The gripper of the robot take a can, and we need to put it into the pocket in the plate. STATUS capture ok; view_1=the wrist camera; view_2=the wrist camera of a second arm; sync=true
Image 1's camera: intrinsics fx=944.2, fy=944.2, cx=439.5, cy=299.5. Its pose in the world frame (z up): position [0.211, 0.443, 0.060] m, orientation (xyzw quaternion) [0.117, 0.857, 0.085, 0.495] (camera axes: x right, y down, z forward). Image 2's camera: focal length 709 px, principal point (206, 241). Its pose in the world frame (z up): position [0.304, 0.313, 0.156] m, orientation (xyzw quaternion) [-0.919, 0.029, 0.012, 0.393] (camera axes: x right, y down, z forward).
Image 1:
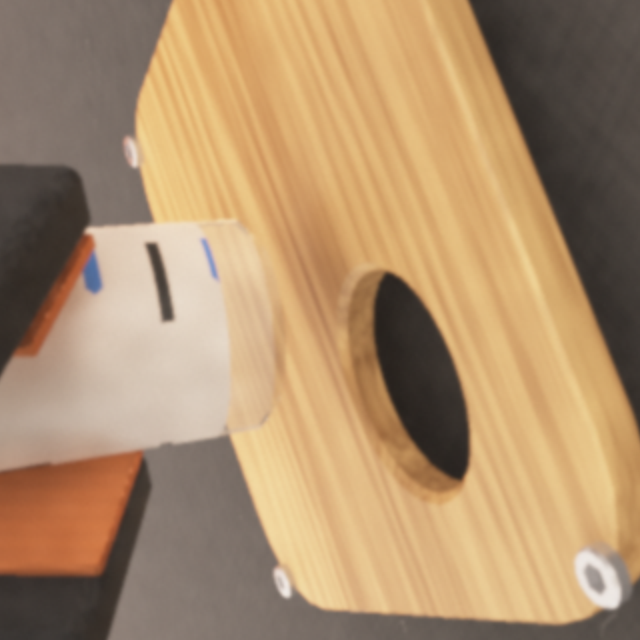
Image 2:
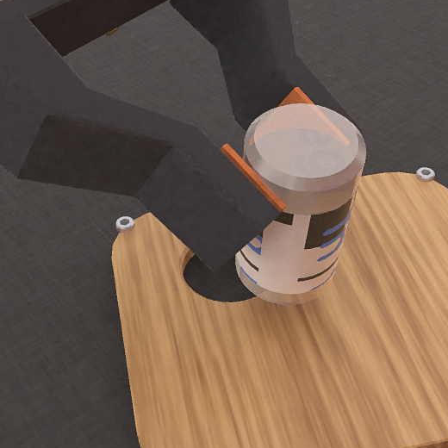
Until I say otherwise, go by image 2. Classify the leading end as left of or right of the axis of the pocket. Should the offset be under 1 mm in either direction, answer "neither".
Right
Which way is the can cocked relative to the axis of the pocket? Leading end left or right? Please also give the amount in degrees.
Left, 4 degrees
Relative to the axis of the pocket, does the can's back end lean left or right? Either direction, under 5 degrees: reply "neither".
neither
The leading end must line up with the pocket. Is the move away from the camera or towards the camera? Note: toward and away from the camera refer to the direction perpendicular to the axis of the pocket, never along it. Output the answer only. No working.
Away
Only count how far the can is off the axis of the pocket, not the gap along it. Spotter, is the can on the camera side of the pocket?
Yes
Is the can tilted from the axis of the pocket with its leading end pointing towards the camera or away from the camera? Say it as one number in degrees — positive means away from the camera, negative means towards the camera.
9
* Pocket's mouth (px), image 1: (397, 384)
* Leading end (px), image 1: (257, 322)
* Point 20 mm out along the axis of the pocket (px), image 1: (237, 442)
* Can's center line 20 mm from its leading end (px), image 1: (87, 342)
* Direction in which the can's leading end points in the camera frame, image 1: [0.89, -0.10, 0.45]
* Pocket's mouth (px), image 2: (229, 263)
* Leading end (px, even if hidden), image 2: (284, 266)
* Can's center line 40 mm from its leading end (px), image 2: (302, 162)
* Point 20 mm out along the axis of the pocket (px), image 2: (228, 210)
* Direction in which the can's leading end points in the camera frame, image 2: [-0.01, 0.60, 0.80]
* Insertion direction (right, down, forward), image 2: [0.04, 0.72, 0.69]
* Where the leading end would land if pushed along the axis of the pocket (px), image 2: (283, 290)
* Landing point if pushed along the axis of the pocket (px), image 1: (324, 303)
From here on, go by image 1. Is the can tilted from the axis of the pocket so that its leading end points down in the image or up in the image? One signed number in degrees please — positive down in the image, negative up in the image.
10
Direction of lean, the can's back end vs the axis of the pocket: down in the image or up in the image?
Up
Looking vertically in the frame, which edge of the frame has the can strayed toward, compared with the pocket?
The top edge
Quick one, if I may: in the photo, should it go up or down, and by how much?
Down, 12.3 mm
